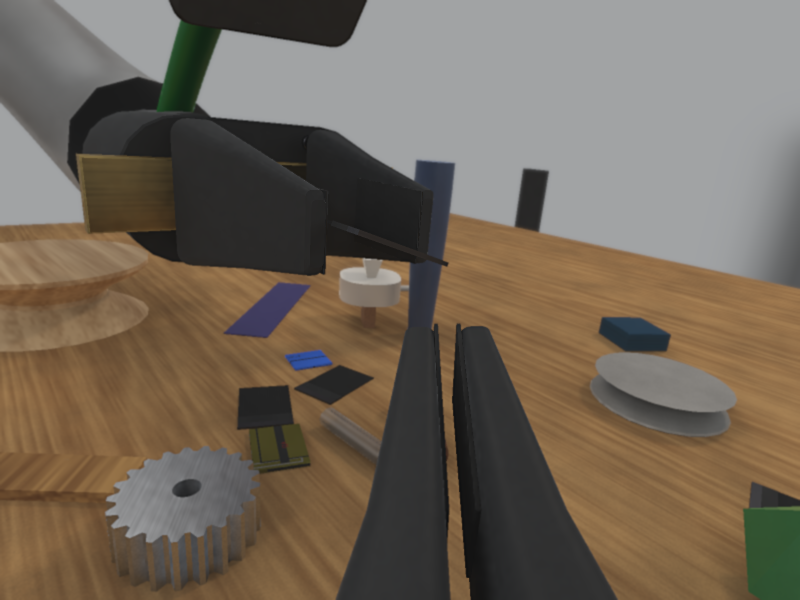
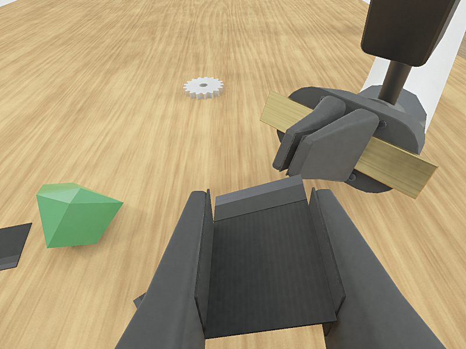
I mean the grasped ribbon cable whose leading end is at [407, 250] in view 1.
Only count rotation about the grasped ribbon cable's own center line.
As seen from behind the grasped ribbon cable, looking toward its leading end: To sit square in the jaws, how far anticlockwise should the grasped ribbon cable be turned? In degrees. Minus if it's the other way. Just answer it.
-19.2
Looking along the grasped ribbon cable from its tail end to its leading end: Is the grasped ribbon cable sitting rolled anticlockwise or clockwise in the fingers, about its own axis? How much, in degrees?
anticlockwise, 19.2°
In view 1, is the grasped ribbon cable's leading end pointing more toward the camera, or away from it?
toward
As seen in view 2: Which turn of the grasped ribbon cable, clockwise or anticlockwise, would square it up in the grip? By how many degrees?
clockwise, 19.2°
